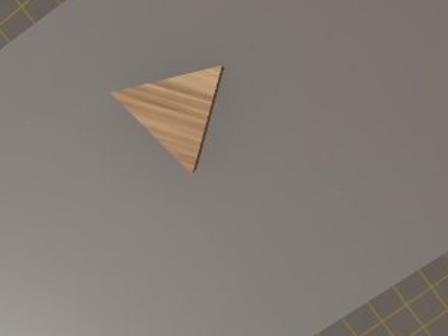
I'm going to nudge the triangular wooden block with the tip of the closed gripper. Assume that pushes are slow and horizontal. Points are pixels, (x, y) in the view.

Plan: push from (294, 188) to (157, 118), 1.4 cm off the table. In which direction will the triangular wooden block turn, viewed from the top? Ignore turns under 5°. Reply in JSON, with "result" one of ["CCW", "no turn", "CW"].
{"result": "CW"}
